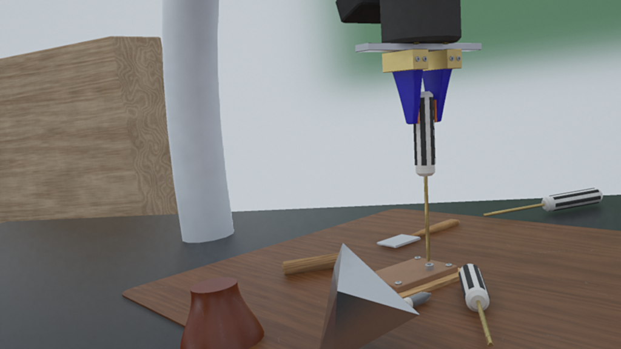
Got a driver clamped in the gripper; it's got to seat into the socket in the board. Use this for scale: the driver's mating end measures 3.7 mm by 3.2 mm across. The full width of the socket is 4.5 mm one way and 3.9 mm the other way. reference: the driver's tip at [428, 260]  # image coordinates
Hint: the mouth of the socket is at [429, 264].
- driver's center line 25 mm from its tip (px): [427, 233]
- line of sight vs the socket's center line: 73°
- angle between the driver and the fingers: 0°
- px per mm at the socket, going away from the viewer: 0.3
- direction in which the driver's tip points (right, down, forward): [0.05, 0.99, 0.11]
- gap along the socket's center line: 2.5 mm
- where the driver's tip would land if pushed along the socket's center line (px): [428, 263]
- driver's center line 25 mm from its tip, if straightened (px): [425, 234]

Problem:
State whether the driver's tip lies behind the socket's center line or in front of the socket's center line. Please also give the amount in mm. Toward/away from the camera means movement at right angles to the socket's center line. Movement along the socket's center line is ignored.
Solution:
Can't tell exactly from this view: probably between 3.0 mm in front and 11.0 mm behind. I'd look again from closer, or from another side.

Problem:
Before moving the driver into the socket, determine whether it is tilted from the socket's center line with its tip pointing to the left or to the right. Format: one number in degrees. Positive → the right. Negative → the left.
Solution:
-4

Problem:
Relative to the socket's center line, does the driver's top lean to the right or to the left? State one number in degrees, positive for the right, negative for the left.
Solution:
4

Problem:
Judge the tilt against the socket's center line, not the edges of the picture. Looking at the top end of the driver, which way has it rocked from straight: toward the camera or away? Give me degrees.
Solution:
Away from the camera, 2°

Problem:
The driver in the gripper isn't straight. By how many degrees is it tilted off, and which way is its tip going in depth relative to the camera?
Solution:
2°, tip toward the camera
